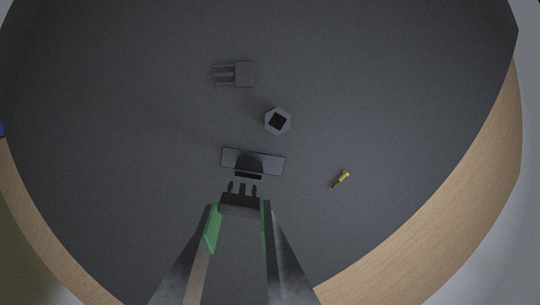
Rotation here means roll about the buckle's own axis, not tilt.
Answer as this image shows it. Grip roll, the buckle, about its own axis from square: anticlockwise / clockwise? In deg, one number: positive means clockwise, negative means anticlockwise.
17
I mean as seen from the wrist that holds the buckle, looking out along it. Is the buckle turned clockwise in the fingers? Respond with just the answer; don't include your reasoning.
Yes
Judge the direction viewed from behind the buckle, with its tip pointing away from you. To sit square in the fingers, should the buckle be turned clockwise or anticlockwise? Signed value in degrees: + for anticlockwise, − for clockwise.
17
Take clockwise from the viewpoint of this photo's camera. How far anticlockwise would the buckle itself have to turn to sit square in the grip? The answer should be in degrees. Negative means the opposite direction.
17
